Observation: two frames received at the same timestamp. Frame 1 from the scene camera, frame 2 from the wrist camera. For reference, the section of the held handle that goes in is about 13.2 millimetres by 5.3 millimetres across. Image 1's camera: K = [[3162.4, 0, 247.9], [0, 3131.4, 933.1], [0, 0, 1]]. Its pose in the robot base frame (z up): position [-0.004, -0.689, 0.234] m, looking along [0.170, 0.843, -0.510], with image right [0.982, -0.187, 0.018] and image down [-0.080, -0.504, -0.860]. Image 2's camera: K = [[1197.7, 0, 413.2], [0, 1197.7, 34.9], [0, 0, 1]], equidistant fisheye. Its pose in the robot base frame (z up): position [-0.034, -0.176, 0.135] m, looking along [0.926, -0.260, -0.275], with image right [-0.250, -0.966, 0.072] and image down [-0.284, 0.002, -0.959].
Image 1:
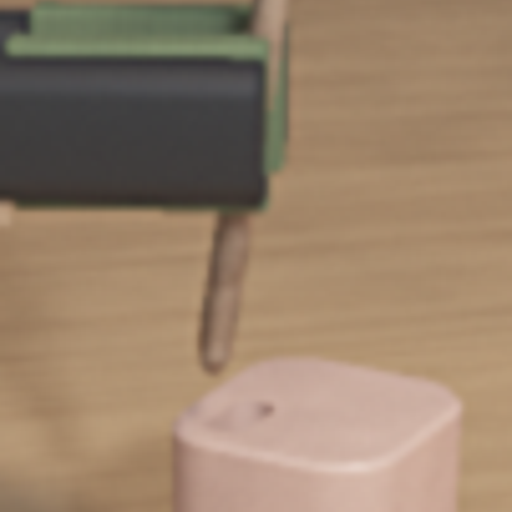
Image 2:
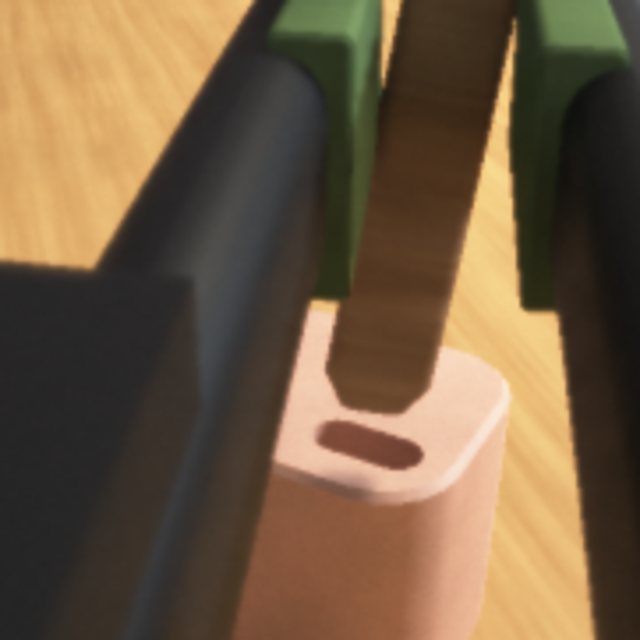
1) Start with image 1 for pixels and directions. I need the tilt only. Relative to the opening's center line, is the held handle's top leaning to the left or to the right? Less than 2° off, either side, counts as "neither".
Right
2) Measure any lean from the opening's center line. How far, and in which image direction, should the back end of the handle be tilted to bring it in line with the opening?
7.5° to the left
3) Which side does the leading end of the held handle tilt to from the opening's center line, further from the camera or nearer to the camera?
Further
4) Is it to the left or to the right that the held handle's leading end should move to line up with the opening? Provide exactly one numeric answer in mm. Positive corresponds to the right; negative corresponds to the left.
5
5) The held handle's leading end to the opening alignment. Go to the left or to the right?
Right
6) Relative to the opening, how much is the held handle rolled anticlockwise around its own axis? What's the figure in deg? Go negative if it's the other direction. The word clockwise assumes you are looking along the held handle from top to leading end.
28.5
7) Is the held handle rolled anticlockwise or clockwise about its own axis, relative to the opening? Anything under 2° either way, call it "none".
Anticlockwise
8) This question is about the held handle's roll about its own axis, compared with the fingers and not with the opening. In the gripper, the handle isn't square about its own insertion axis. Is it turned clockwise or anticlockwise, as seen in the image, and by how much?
anticlockwise, 8.1°
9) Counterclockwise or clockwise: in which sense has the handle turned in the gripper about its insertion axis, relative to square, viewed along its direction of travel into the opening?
Counterclockwise
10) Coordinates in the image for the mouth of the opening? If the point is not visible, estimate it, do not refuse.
(240, 416)
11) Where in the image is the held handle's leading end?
(211, 363)
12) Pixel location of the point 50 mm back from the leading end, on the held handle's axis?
(258, 76)
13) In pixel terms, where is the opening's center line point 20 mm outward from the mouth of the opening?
(242, 300)
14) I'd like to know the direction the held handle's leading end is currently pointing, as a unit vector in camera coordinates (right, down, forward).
[-0.15, 0.77, 0.62]
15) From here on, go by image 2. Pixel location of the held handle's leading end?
(371, 407)
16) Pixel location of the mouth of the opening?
(367, 444)
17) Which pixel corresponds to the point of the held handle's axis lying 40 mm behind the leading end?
(440, 92)
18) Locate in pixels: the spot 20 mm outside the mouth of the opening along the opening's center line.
(376, 311)
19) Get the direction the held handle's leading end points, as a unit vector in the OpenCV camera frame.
[-0.20, 0.97, 0.13]
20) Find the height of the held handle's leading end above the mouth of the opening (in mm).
9 mm
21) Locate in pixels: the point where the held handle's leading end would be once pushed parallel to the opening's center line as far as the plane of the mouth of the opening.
(367, 466)
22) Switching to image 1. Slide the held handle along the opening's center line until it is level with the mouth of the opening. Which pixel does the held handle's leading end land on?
(211, 415)
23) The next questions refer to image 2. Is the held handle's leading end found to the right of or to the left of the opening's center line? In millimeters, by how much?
0 mm
